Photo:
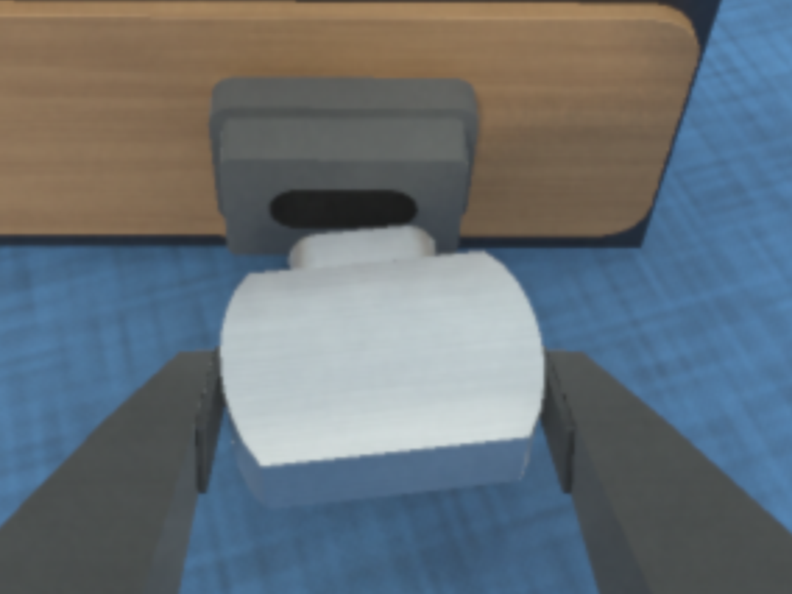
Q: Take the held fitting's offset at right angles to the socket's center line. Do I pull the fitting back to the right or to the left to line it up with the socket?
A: left
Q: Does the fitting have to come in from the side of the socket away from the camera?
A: No
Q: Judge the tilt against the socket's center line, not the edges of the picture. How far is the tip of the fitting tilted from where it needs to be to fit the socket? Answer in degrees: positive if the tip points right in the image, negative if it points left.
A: -6°
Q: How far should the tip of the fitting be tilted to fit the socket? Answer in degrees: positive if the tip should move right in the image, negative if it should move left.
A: +6°
